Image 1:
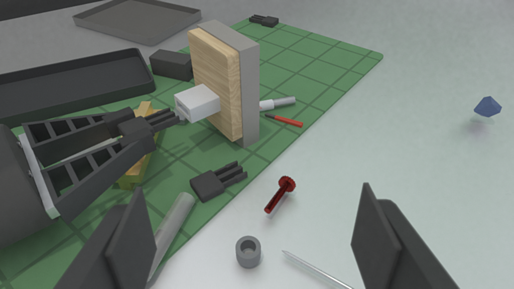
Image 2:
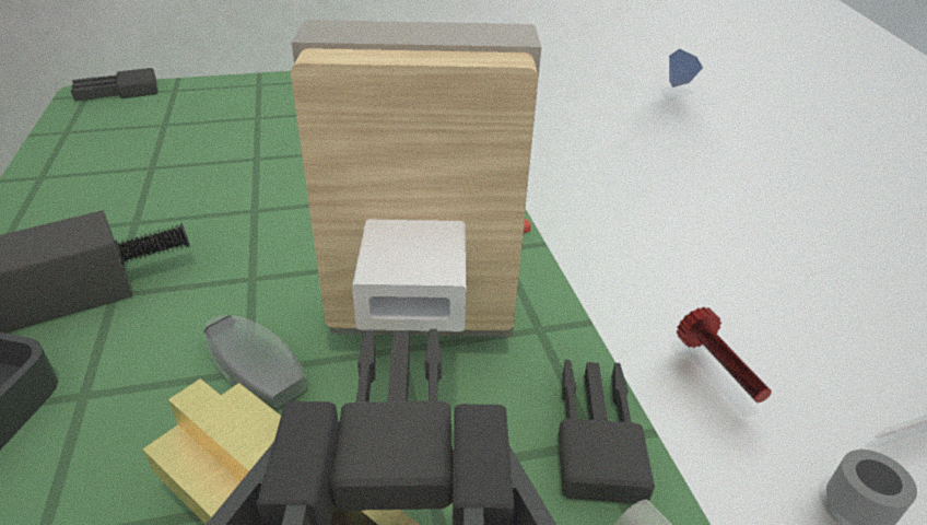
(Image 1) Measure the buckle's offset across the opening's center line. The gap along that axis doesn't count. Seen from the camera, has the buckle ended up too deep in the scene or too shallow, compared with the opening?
Too deep

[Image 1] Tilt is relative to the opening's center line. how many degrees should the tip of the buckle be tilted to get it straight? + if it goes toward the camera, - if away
+2°

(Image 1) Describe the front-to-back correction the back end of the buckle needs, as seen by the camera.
Leaning away from the camera

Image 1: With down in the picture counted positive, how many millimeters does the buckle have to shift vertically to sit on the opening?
-1.9 mm

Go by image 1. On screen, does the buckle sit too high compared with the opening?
No

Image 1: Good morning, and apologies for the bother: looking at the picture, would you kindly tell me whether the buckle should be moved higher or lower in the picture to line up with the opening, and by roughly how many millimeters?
Higher, by 1.9 mm
